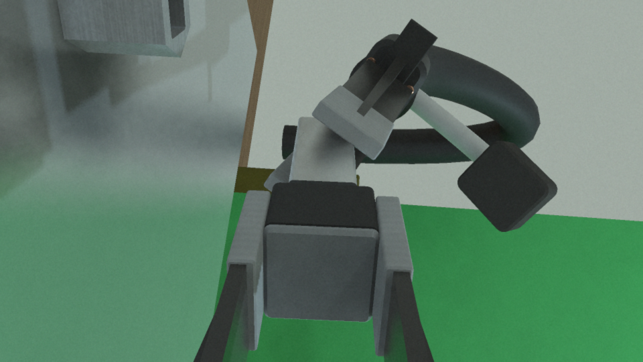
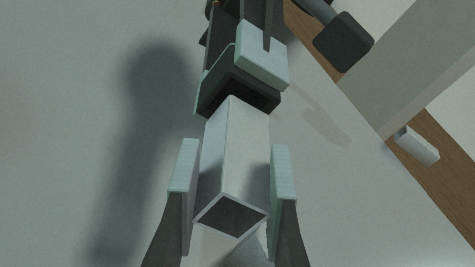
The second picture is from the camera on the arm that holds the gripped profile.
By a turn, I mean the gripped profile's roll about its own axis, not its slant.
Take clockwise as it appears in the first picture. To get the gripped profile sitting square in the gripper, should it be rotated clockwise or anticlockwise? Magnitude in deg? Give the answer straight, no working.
clockwise, 31°
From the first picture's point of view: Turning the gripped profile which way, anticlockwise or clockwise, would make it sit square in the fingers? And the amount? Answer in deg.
clockwise, 31°
